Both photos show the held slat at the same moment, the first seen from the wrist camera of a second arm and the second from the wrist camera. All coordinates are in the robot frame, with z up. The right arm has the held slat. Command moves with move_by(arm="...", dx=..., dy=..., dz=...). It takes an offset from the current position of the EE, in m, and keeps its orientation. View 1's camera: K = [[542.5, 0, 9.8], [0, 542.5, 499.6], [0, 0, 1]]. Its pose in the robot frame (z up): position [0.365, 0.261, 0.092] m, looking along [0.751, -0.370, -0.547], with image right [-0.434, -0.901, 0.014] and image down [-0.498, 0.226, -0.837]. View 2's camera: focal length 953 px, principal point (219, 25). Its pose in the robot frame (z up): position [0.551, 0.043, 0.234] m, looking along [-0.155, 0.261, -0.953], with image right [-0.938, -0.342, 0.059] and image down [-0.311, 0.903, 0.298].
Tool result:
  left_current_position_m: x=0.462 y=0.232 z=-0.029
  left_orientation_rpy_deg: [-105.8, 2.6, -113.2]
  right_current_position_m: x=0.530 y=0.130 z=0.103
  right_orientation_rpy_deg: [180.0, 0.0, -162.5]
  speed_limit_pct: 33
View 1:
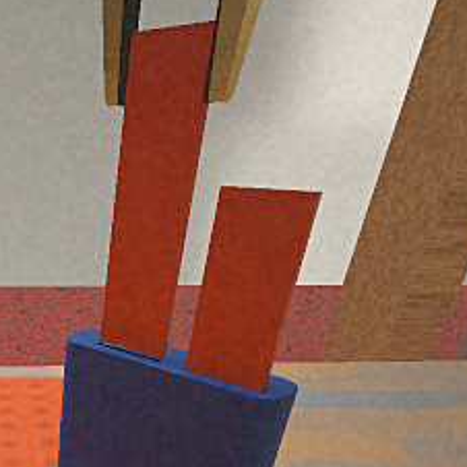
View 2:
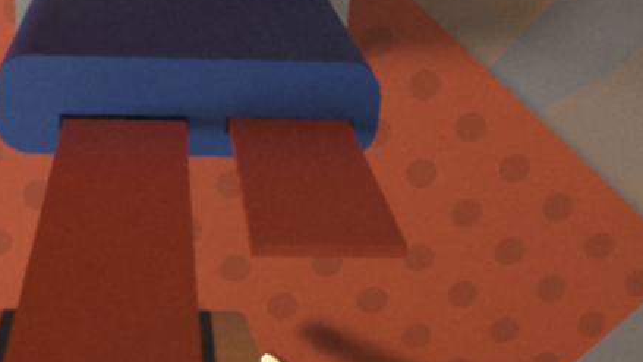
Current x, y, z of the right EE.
x=0.530 y=0.130 z=0.103
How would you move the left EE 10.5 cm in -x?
move_by(arm="left", dx=-0.105, dy=0.000, dz=0.000)
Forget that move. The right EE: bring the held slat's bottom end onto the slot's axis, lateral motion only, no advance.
move_by(arm="right", dx=0.000, dy=0.000, dz=0.000)
